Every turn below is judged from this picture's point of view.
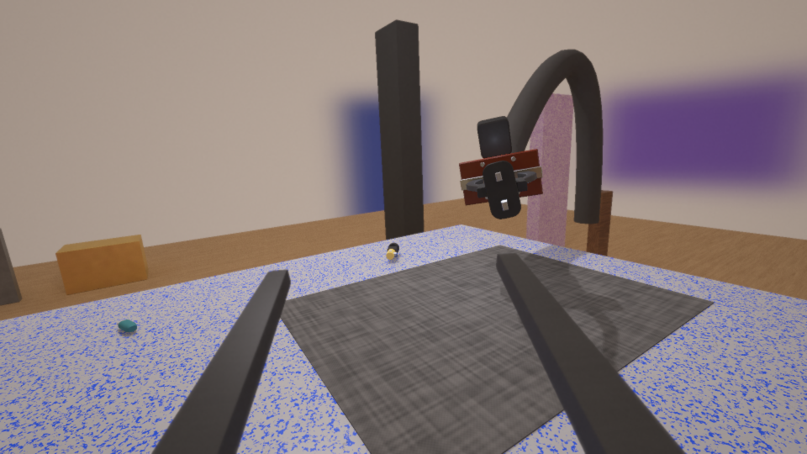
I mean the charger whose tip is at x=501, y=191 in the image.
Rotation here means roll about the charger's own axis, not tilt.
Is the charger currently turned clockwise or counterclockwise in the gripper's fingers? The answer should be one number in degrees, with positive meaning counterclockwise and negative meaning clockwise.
4
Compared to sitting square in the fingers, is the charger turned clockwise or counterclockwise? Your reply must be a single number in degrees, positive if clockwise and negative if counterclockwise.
-4
